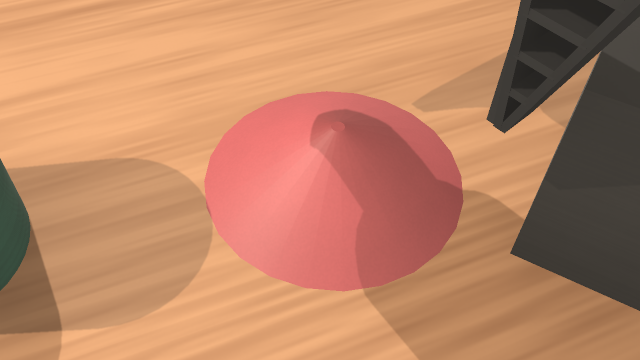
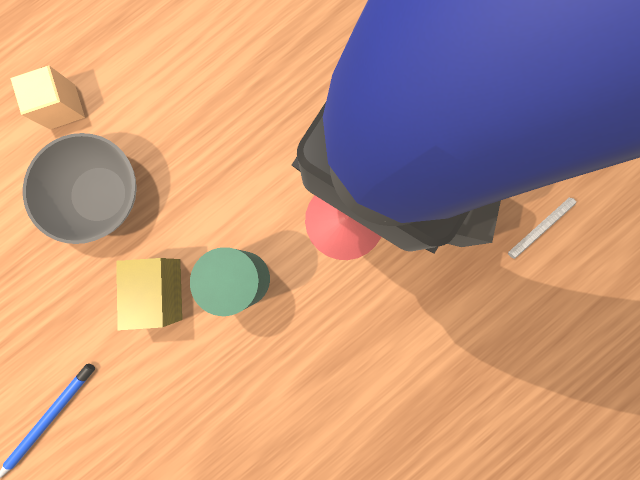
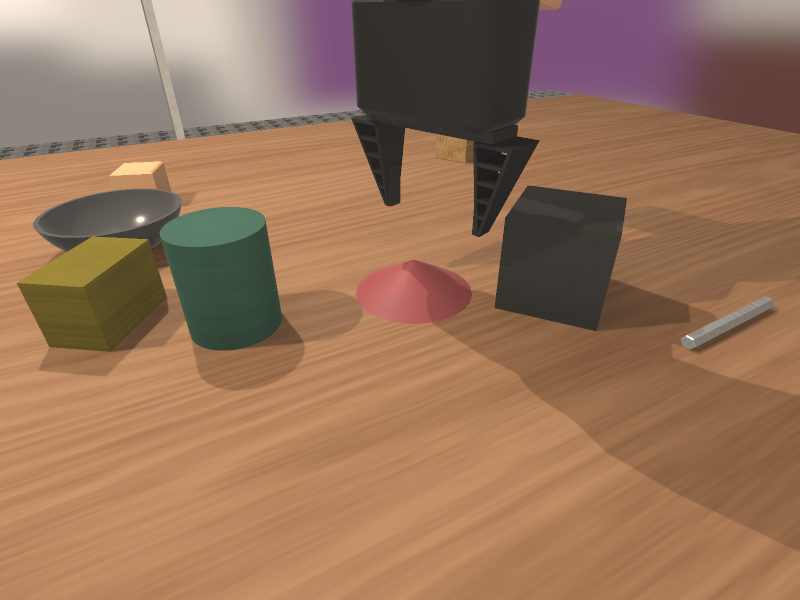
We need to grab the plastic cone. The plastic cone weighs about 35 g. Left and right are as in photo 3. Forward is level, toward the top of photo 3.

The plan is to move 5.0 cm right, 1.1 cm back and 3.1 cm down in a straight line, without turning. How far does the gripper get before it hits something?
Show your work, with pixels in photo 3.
Path of the gripper's tip: [433, 217] to [510, 268]
Height above the table: 5.2 cm to 2.1 cm
After 0.6 cm, a finger hits the plastic cube at [505, 217].
Answer: About 0.6 cm
